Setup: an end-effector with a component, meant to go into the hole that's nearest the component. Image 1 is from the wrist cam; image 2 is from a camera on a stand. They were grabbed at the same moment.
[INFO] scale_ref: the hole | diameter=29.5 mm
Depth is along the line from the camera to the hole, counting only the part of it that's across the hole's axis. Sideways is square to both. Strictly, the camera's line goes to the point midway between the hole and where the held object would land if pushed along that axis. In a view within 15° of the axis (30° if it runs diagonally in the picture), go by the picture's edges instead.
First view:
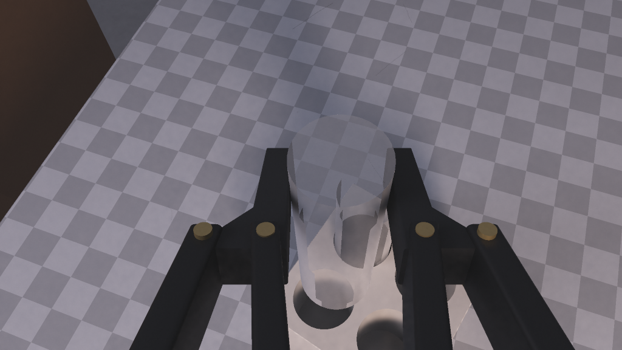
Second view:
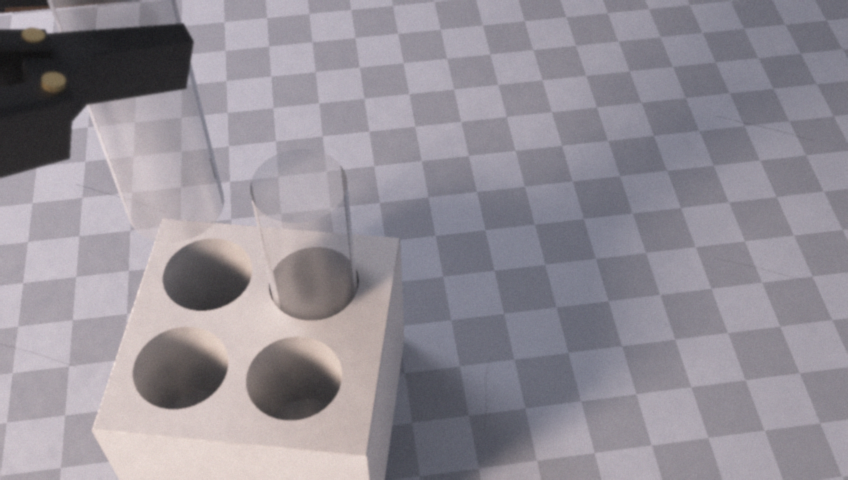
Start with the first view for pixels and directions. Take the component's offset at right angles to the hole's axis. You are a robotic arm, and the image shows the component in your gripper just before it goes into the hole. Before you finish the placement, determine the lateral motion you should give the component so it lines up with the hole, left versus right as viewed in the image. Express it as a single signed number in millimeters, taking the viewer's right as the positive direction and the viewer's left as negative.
-4.9 mm

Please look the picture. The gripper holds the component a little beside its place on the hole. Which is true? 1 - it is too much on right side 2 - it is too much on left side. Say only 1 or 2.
1

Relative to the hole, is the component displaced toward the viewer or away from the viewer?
Toward the viewer

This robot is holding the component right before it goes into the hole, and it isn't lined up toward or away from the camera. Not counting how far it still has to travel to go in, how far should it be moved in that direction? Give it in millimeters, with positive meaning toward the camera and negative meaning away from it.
-3.6 mm
